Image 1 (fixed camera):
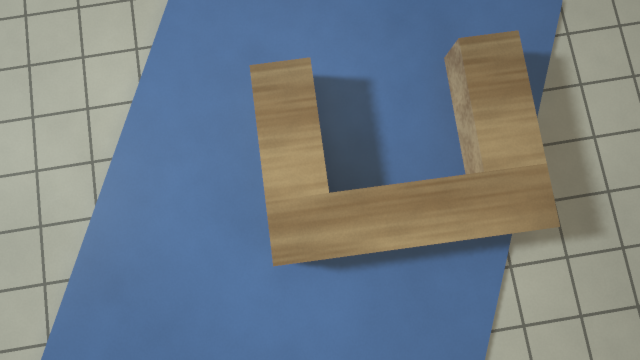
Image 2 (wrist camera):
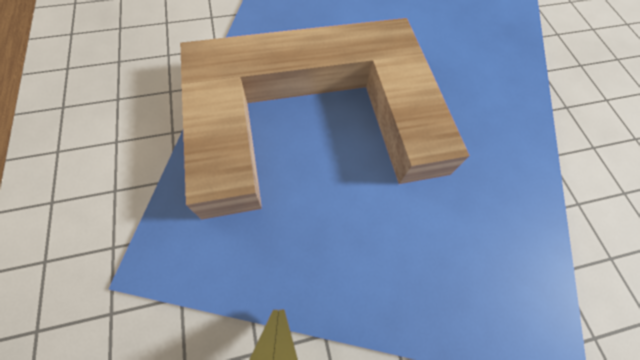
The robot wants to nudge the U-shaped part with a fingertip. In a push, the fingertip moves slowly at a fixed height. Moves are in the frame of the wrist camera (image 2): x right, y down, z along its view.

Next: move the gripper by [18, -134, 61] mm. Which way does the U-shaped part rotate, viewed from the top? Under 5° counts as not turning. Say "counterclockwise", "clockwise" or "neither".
neither
